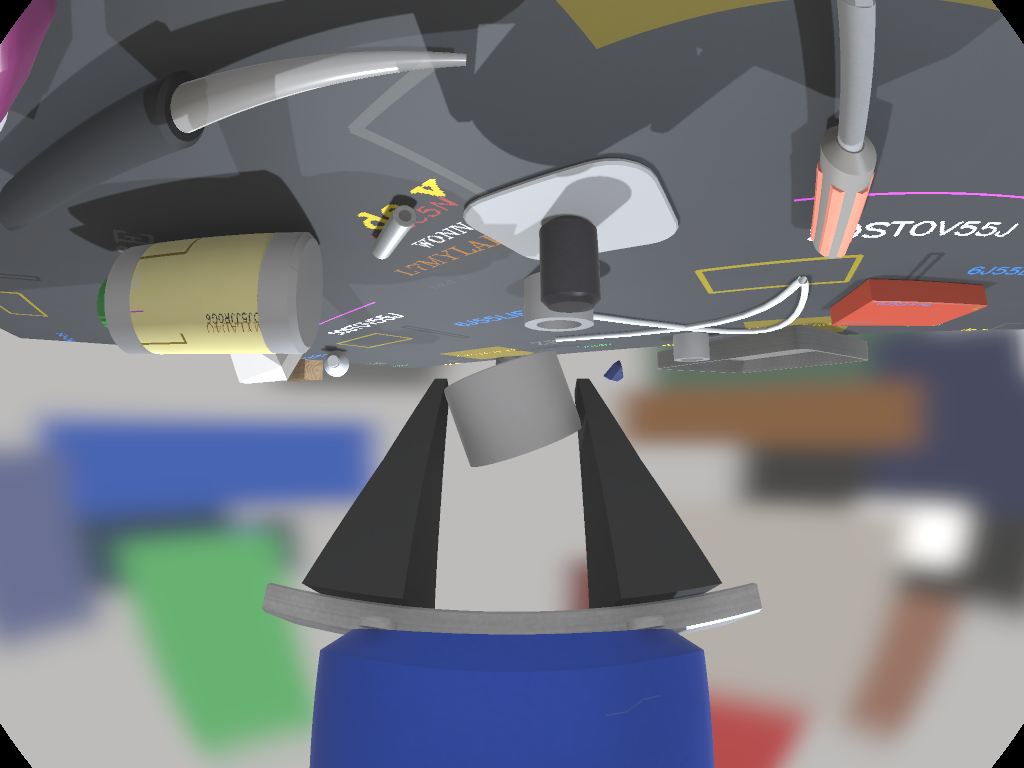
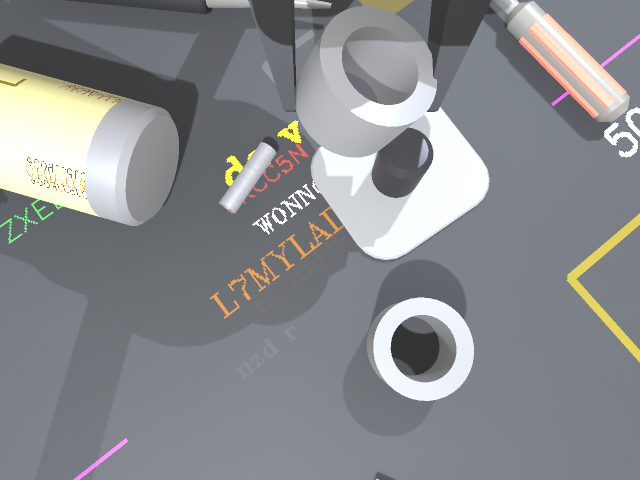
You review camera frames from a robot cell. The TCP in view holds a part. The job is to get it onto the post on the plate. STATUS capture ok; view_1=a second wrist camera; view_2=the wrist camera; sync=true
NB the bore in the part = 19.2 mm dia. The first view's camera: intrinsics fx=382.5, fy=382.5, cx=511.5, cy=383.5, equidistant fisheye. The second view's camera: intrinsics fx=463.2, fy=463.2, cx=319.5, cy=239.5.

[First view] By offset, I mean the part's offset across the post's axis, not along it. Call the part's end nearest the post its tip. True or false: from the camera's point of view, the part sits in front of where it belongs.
True
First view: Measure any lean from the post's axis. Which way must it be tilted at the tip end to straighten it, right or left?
right
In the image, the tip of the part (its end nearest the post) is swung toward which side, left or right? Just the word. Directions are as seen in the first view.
left
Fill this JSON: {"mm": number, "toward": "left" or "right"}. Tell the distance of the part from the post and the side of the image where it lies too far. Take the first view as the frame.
{"mm": 19, "toward": "left"}
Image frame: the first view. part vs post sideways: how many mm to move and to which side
19 mm, right
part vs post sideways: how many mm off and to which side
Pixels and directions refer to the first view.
19 mm, left
